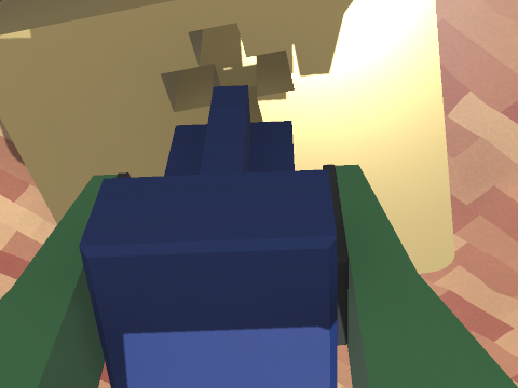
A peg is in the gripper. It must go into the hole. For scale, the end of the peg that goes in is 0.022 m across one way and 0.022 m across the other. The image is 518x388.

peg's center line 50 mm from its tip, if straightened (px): [228, 354]
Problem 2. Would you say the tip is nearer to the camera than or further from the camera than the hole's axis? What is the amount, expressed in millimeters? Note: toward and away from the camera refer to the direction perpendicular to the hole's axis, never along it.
further, 5.7 mm
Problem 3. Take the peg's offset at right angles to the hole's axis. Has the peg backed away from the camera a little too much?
Yes
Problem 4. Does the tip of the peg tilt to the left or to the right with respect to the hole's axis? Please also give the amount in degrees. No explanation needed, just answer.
right, 2 deg
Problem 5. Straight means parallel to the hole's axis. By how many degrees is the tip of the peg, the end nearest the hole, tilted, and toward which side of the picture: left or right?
2° to the right
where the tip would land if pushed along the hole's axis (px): [236, 106]
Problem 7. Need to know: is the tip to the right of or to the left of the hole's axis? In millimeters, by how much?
right, 1.7 mm
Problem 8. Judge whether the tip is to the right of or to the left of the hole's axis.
right
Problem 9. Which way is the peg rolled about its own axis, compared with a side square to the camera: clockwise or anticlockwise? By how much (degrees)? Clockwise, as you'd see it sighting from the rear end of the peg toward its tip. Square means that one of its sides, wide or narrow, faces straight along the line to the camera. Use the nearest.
anticlockwise, 8 deg
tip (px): [235, 134]
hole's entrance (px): [228, 82]
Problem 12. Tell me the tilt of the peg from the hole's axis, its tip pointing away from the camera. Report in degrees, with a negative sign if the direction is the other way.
7
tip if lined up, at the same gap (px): [226, 110]
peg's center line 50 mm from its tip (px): [219, 323]
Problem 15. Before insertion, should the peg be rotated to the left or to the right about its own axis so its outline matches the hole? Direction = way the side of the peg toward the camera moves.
left
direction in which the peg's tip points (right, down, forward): [-0.01, -0.49, 0.87]
